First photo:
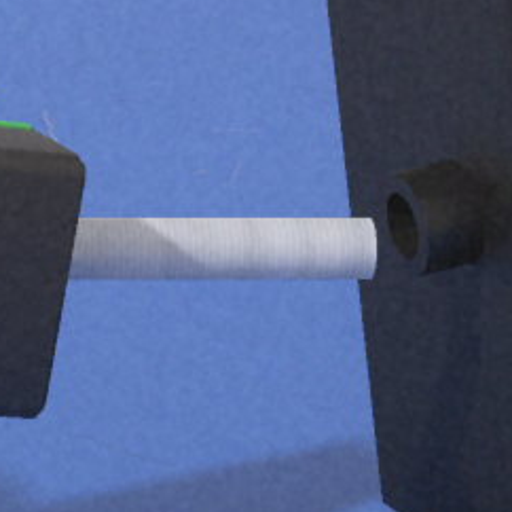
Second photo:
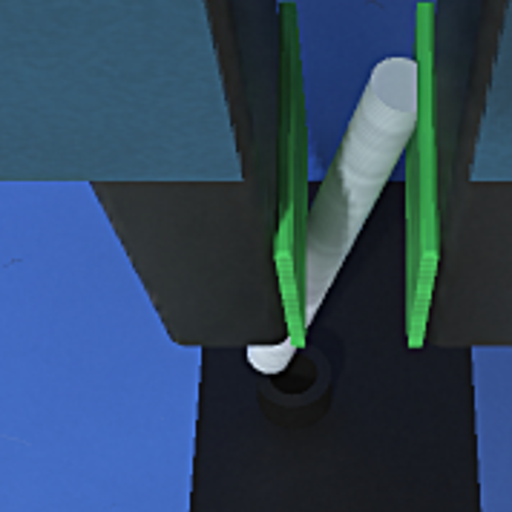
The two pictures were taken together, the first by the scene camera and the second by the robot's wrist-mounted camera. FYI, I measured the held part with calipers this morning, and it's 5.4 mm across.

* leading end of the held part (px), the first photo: (369, 248)
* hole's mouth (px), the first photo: (402, 225)
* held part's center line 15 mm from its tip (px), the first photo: (199, 249)
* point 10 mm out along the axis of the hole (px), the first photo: (300, 251)
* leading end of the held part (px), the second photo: (269, 352)
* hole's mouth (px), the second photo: (293, 373)
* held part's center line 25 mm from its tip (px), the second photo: (311, 267)
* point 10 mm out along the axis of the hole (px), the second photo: (290, 330)
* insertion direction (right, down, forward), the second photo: [0.00, 0.61, 0.79]
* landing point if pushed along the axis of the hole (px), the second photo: (270, 372)
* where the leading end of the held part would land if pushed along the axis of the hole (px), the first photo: (417, 236)

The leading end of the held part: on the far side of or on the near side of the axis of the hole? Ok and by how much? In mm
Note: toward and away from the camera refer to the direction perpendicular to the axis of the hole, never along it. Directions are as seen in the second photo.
1 mm to the far side

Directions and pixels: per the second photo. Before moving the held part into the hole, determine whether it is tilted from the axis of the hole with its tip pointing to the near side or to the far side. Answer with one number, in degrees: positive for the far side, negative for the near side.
11

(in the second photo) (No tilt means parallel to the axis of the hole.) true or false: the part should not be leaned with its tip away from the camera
true

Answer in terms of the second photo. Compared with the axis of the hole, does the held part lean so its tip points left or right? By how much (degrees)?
13 degrees left

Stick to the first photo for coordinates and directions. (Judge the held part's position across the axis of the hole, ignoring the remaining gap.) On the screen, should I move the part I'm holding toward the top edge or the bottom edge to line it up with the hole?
top
